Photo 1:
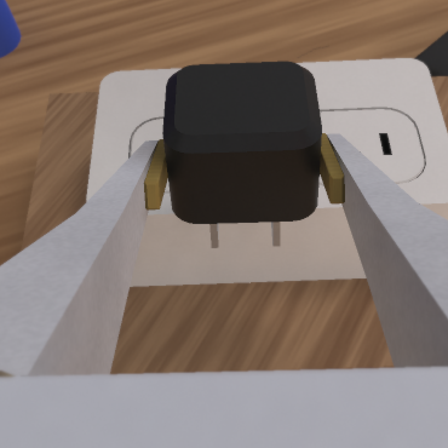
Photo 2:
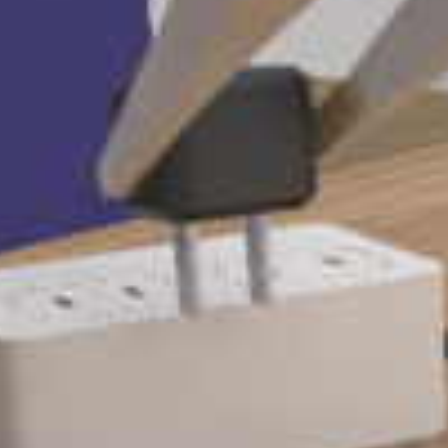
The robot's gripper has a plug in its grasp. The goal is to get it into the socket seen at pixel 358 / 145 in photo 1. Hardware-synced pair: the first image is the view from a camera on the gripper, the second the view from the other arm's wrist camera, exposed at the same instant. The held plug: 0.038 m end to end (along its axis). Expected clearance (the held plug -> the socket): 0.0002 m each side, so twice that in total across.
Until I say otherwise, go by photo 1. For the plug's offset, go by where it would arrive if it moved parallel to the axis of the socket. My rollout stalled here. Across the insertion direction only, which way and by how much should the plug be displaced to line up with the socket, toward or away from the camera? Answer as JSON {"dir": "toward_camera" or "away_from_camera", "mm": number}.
{"dir": "away_from_camera", "mm": 29.1}

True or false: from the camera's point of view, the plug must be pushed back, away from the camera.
True

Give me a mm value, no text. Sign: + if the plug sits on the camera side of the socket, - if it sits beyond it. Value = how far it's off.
29.1

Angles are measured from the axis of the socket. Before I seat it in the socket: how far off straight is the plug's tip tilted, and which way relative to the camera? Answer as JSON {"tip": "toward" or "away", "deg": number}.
{"tip": "toward", "deg": 6}

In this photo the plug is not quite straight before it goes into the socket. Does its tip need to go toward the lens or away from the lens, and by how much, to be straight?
Away from the lens, 6°

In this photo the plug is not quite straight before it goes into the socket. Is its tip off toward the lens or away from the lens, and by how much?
Toward the lens, 6°

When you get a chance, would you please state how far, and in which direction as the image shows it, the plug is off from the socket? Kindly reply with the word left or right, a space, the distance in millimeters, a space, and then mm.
left 23.5 mm
